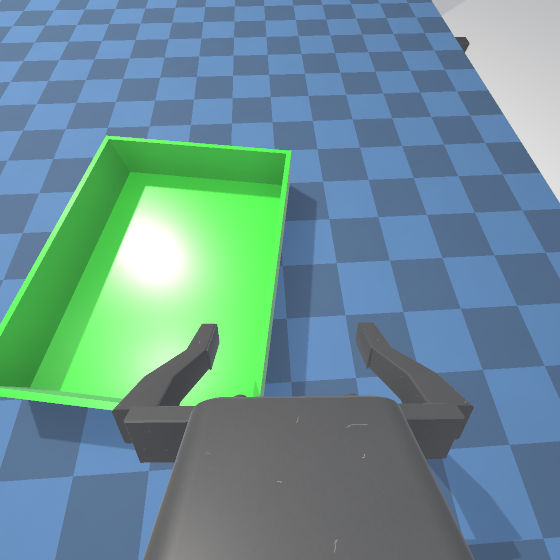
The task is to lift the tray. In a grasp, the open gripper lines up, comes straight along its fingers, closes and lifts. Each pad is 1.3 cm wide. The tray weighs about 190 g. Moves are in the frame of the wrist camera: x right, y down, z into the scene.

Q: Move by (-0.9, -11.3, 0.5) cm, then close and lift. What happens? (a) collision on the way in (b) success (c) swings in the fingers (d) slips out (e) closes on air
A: e

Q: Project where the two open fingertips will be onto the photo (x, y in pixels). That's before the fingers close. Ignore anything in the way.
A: (204, 131) and (337, 130)

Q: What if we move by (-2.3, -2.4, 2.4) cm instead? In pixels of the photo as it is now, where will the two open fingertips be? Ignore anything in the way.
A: (191, 287) and (309, 287)

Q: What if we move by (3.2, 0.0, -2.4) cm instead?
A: (276, 343) and (441, 342)

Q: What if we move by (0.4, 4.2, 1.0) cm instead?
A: (229, 402) and (358, 401)

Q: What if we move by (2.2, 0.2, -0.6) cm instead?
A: (259, 338) and (402, 337)

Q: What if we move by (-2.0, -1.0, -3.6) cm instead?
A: (149, 326) and (334, 325)

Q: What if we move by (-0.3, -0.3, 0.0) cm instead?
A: (212, 328) and (350, 326)

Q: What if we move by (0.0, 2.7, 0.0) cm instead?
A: (218, 383) and (356, 382)
